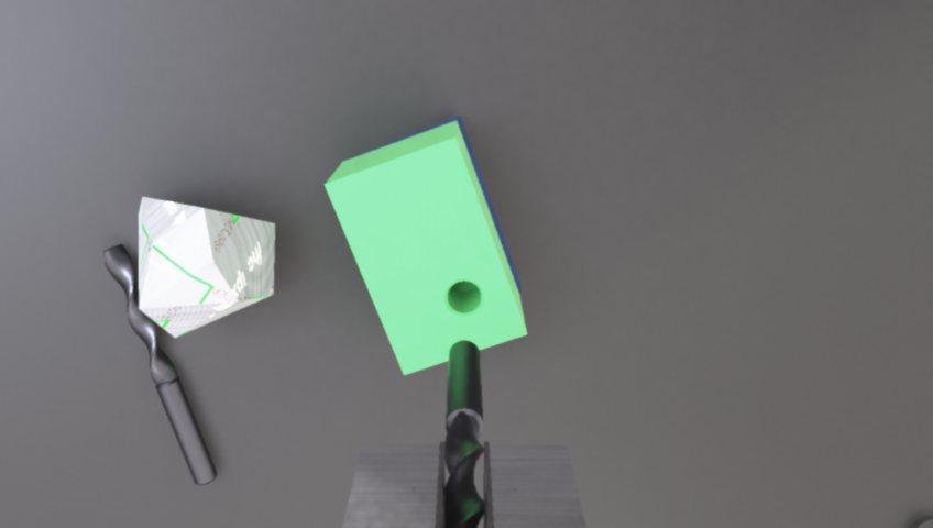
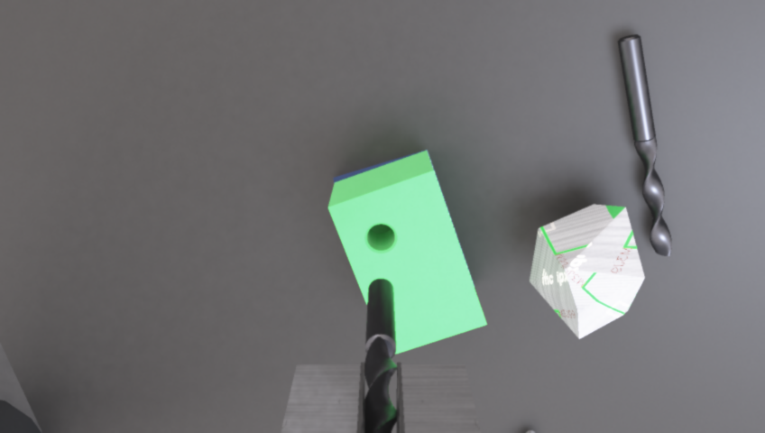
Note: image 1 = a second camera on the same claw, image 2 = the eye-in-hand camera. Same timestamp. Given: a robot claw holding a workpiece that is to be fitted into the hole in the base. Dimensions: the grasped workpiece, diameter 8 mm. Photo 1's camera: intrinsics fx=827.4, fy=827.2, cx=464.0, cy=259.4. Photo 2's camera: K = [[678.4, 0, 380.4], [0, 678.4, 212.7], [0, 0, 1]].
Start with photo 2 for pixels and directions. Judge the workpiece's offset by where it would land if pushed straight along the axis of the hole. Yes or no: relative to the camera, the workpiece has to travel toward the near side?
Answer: Yes
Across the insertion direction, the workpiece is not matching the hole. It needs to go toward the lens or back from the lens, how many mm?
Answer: Toward the lens, 1.2 mm.
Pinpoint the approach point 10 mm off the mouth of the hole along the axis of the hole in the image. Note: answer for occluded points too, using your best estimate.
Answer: (381,247)
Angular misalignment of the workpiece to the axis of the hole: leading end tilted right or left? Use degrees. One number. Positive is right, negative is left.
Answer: 0
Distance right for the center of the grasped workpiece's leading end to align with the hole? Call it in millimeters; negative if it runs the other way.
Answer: 0.1
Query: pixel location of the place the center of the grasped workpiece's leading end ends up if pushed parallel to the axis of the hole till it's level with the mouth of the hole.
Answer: (380,241)
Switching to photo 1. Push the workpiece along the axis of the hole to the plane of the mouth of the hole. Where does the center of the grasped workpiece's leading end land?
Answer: (464,294)
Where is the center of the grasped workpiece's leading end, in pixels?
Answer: (464,353)
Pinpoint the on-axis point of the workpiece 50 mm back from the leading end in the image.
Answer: (464,455)
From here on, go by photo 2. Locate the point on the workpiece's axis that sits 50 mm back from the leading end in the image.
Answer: (380,372)
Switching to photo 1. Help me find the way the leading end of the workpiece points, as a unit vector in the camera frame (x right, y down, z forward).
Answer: [0.00, -0.29, 0.96]
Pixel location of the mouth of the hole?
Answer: (464,298)
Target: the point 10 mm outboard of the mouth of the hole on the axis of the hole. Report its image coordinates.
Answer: (464,309)
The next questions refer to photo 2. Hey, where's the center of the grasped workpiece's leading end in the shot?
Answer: (380,289)
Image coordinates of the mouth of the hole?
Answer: (380,238)
